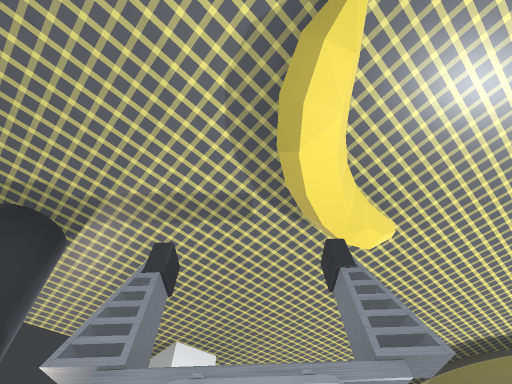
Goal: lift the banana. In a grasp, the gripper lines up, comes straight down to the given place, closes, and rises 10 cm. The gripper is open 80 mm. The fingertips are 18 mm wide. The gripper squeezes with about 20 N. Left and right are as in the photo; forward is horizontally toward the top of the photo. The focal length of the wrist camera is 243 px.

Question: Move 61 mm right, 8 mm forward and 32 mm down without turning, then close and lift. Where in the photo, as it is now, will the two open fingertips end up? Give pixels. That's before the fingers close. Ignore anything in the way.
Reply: [282, 206] and [404, 203]

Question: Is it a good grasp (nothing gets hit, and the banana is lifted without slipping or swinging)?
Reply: Yes.
